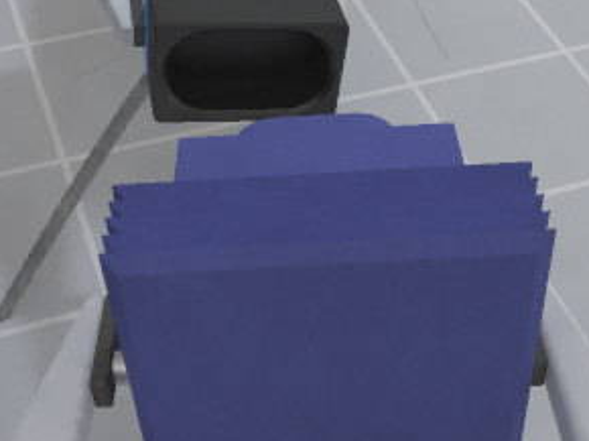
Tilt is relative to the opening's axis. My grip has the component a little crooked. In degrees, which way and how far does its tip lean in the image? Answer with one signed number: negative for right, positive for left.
-8°
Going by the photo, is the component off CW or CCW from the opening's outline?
It's off 9° CCW.
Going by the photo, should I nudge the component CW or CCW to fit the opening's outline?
Nudge it 9° CW.
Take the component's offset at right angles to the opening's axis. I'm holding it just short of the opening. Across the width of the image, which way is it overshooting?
To the right.
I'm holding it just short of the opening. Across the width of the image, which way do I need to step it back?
To the left.
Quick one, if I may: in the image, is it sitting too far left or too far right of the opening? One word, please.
right
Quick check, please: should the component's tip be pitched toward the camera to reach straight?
Yes
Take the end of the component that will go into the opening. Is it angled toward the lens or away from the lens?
Away from the lens
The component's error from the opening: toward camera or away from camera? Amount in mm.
Away from camera, 2.9 mm.
